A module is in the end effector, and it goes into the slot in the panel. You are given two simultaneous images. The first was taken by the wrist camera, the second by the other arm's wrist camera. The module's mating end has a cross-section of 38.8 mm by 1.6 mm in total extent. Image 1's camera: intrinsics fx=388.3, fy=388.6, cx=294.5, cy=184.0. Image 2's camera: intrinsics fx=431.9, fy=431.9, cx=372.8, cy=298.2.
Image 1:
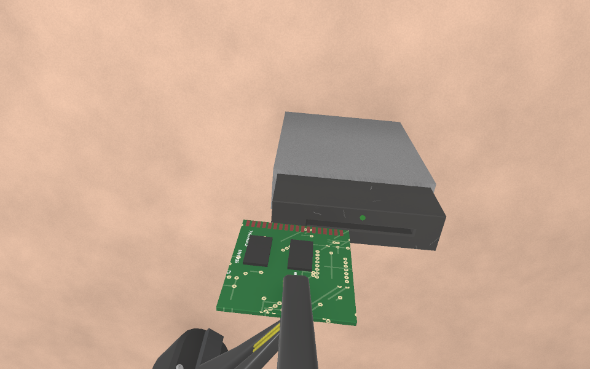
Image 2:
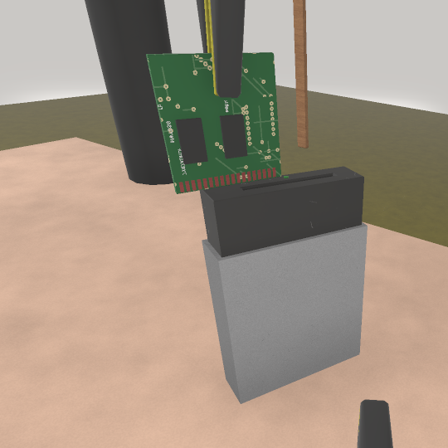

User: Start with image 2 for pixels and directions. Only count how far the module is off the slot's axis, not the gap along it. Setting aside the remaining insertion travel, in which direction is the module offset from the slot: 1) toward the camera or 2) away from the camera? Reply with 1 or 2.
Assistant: 1
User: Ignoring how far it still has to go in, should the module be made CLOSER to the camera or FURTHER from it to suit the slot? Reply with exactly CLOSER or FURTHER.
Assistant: FURTHER
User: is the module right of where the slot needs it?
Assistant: no
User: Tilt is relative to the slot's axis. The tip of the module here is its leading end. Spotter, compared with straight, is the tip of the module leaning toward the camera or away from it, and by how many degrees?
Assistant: Away from the camera, 2°
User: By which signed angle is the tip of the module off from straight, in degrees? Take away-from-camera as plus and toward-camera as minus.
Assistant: +2°
